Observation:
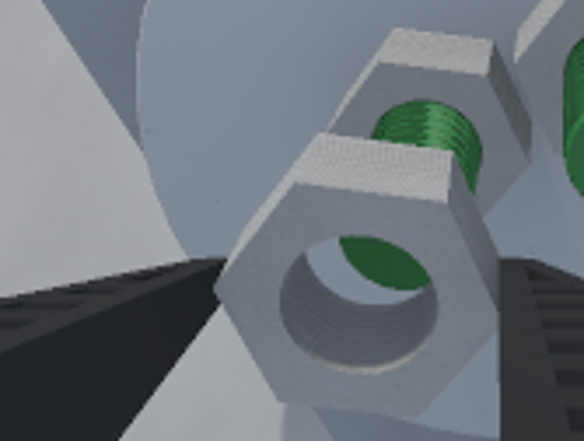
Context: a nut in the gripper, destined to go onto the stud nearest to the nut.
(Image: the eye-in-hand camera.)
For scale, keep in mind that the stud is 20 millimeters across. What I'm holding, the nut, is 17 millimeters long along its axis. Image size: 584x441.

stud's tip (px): (400, 240)
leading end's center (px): (374, 244)
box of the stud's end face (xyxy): [341, 187, 460, 289]
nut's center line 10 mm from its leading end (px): (365, 279)
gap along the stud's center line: 6 mm
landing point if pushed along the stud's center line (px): (381, 221)
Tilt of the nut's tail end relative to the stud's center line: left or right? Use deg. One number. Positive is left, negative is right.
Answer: -2
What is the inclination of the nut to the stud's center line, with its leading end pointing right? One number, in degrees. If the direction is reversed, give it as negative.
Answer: -2
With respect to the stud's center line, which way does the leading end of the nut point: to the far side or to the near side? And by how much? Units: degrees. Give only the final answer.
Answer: 6° to the far side
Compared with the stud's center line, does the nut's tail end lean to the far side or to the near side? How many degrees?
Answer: 6° to the near side
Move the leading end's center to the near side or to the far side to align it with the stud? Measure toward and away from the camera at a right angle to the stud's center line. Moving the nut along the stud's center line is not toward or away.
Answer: far side
